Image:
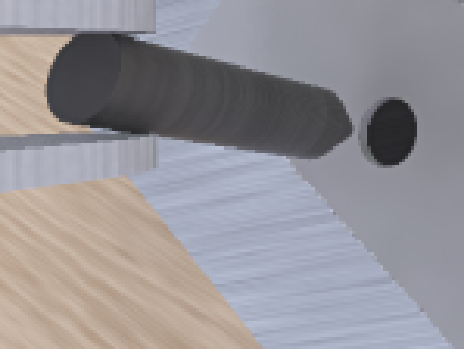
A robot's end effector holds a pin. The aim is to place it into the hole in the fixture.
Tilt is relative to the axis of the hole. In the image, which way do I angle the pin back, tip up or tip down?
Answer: Tip up

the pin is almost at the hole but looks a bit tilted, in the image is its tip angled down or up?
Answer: its tip is angled down.

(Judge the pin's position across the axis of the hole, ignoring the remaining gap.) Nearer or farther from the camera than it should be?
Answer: farther
